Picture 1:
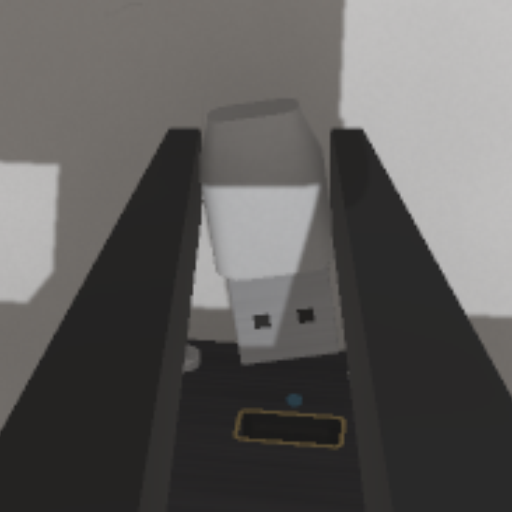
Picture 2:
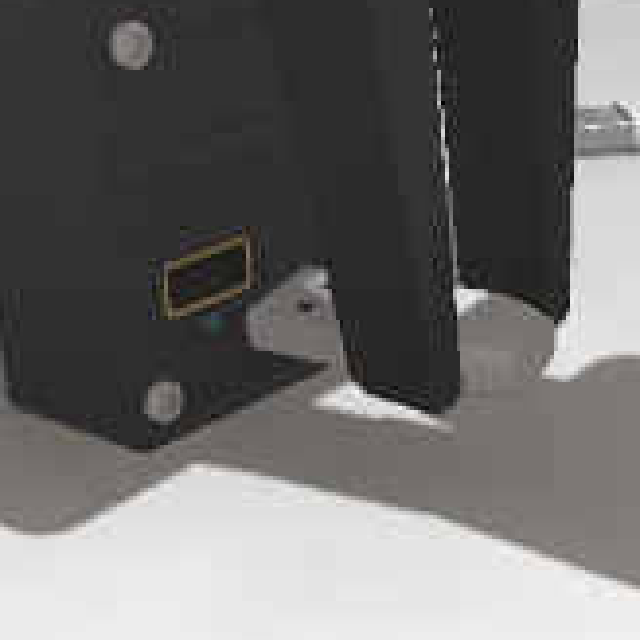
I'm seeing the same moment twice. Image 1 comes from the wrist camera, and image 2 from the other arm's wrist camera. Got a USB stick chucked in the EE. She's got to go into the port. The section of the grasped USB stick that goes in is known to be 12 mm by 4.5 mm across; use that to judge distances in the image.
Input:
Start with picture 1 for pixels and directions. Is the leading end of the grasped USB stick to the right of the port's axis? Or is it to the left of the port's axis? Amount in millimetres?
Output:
0.1 mm left

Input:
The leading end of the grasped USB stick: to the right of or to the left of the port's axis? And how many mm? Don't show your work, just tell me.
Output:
0.1 mm left

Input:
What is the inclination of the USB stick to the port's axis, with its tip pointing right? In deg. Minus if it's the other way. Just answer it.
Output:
8

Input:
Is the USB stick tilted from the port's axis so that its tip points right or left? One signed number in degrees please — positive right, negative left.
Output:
8

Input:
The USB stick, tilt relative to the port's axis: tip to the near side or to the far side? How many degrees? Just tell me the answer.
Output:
1° to the near side

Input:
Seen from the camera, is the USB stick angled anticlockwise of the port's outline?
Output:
Yes

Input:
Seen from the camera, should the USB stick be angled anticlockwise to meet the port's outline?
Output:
No

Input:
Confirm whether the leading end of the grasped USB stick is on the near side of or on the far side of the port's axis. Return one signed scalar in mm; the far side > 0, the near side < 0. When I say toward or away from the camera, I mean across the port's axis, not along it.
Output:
1.3

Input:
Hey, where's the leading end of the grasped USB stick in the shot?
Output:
(290, 349)

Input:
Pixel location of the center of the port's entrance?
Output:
(290, 428)

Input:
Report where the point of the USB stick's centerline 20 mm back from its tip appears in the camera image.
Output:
(267, 201)

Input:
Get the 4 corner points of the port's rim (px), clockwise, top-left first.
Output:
(242, 411), (341, 419), (339, 446), (236, 437)

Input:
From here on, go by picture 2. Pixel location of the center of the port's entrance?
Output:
(207, 276)

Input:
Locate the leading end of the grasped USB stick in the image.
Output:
(277, 306)

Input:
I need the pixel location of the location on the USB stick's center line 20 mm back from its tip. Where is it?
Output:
(435, 337)

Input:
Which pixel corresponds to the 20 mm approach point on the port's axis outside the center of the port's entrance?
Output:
(342, 313)

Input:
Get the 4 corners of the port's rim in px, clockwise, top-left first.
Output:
(165, 270), (244, 240), (247, 283), (169, 314)

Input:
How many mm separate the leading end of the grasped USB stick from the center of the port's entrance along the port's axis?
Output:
10.4 mm

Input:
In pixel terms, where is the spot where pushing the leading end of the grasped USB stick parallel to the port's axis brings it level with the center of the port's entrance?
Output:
(209, 287)

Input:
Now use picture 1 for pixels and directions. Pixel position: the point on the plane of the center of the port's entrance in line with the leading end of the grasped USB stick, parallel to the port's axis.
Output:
(289, 421)

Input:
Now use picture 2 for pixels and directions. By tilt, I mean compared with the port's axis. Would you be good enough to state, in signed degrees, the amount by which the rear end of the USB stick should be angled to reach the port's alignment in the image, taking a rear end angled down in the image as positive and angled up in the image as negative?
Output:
+4°

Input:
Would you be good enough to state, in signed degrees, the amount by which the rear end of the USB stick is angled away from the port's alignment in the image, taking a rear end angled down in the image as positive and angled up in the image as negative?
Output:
-4°
